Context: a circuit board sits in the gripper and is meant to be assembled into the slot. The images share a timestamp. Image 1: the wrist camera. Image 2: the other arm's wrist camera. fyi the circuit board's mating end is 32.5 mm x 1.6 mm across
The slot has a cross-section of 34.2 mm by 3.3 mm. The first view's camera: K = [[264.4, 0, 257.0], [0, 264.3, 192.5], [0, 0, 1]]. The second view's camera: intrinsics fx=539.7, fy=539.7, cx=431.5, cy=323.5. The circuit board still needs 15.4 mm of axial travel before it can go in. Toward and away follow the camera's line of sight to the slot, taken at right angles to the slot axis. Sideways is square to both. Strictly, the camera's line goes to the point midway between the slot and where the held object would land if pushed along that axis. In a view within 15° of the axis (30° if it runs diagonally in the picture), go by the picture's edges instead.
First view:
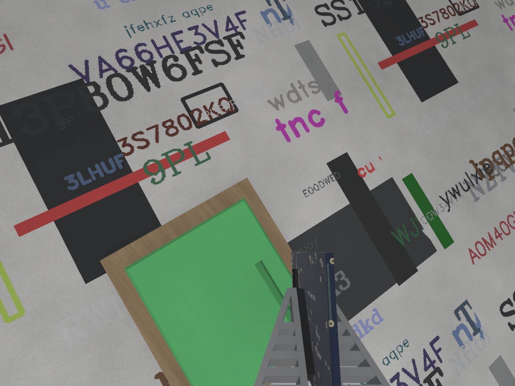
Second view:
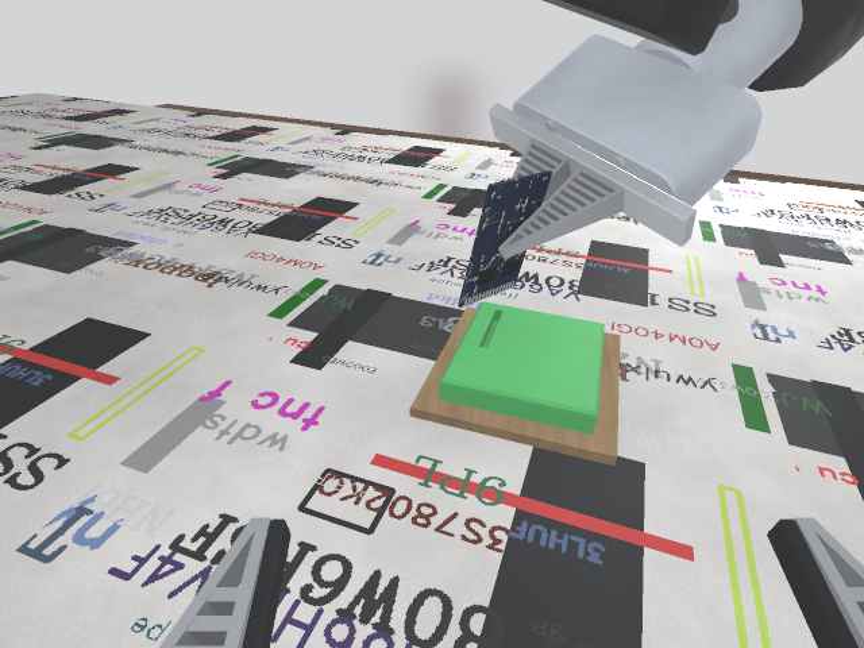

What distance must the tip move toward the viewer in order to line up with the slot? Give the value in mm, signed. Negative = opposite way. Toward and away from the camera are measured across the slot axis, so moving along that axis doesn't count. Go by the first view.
0.0
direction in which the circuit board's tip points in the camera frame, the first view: [0.00, 0.21, 0.98]
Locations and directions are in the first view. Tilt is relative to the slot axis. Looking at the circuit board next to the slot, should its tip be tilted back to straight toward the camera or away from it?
Its tip should be tilted back toward the camera.
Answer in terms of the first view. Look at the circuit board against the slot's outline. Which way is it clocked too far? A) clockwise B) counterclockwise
A
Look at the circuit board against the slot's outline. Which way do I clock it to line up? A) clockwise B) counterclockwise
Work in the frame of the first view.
B
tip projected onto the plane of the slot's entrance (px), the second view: (483, 327)
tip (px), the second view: (487, 296)
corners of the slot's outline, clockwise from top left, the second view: (495, 309), (503, 310), (486, 347), (479, 346)
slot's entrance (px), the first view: (278, 295)
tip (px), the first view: (294, 294)
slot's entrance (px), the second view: (491, 327)
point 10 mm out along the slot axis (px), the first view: (285, 300)
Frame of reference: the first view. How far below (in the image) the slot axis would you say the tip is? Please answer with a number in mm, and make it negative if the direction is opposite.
-3.5
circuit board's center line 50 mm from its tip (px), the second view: (519, 188)
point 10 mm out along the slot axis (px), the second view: (494, 307)
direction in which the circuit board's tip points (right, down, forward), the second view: [-0.17, 0.75, 0.64]
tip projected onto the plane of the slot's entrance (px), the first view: (282, 288)
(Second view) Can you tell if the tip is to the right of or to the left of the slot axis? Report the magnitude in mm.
left, 3.3 mm
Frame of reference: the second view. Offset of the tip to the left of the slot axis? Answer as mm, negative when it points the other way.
+3.3
